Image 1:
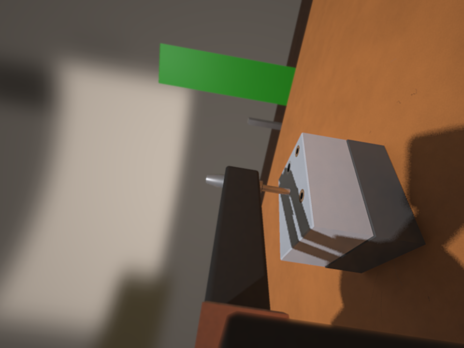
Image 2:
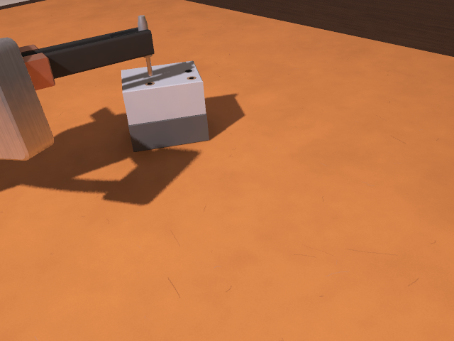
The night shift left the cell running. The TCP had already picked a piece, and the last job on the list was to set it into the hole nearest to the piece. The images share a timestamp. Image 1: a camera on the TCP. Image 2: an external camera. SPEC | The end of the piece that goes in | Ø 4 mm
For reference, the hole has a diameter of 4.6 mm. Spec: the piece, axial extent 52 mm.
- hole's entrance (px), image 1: [301, 195]
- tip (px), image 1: [289, 192]
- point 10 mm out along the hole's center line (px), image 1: [285, 193]
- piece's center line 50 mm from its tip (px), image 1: [209, 179]
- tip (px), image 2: [150, 75]
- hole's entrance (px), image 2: [149, 83]
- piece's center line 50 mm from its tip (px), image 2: [141, 18]
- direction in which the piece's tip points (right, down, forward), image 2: [0.06, 0.84, 0.54]
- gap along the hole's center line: 7 mm
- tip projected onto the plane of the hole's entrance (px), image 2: [151, 83]
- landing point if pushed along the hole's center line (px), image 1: [300, 194]
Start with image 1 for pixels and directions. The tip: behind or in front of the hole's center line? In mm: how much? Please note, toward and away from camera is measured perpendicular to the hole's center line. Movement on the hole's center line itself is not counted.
behind, 2 mm
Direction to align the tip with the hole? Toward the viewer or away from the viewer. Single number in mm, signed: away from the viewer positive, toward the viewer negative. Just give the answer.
-2
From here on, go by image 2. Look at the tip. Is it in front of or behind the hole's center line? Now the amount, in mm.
behind, 1 mm
